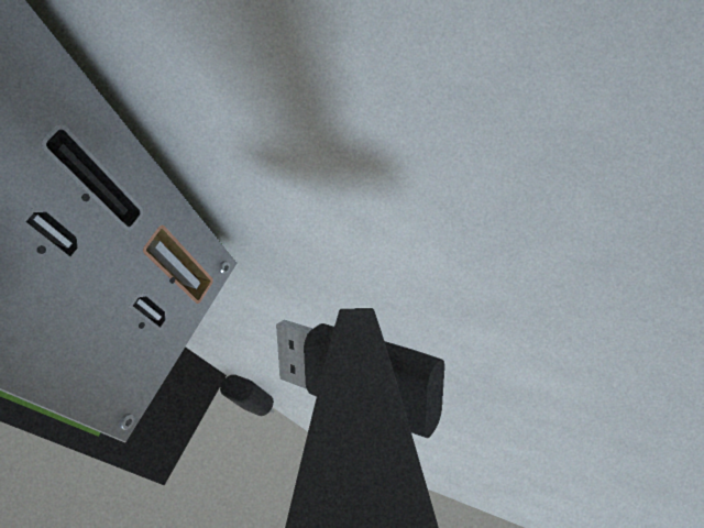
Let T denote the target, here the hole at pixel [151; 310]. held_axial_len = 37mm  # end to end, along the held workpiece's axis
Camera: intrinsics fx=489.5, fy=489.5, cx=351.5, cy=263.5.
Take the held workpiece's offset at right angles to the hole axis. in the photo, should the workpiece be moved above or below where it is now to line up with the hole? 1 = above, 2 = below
2
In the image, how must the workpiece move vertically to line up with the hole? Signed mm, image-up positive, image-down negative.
-2.2 mm
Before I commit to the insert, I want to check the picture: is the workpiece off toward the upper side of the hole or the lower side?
It's off toward the upper side in the picture.
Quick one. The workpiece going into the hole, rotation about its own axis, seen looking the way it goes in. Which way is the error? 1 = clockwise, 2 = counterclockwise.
1
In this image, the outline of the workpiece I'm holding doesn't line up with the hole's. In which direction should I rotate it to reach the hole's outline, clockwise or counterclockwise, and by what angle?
Counterclockwise, 37°.
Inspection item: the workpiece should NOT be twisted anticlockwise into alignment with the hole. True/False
False
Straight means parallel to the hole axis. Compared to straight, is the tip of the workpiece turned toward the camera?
No
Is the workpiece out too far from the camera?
No
